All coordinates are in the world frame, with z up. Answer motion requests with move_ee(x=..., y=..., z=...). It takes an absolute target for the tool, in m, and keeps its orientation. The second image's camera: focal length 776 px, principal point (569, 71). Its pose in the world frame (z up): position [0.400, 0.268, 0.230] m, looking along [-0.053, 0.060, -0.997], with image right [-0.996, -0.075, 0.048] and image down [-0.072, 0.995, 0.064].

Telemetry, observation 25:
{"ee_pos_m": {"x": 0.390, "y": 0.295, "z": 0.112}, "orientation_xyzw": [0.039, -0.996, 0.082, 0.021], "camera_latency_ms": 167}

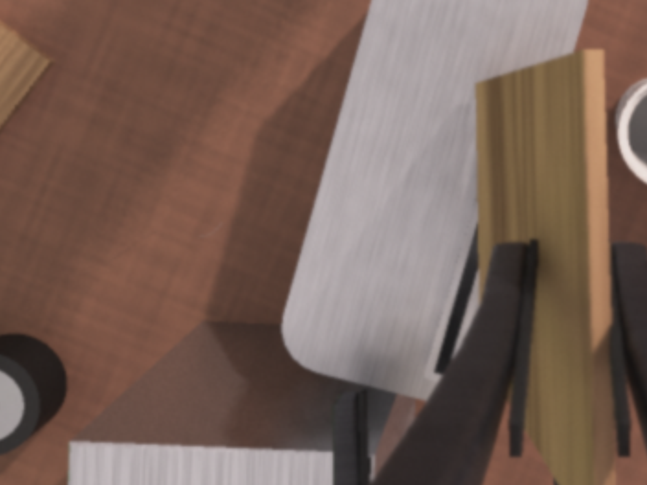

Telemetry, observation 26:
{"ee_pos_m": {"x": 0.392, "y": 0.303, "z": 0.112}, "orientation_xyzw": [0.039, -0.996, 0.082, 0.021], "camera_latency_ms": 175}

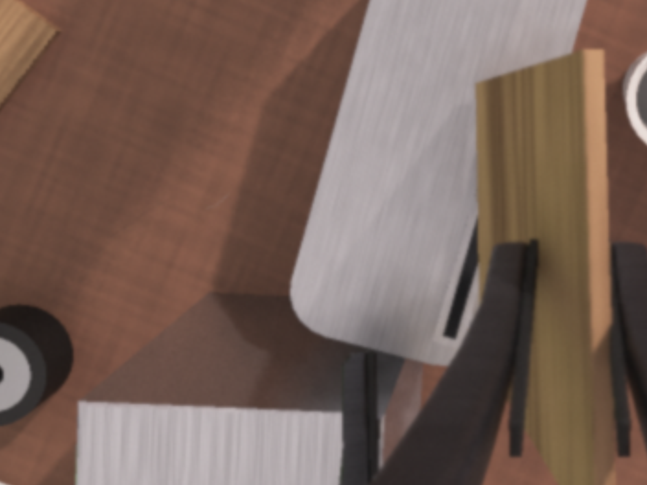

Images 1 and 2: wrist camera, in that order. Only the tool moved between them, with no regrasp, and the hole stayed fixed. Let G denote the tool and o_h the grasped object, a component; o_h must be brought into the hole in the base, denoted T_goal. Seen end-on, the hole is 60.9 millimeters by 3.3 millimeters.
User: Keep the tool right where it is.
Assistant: move_ee(x=0.392, y=0.303, z=0.112)
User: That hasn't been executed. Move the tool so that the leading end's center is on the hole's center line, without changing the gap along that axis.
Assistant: move_ee(x=0.392, y=0.303, z=0.112)
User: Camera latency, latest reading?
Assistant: 175 ms
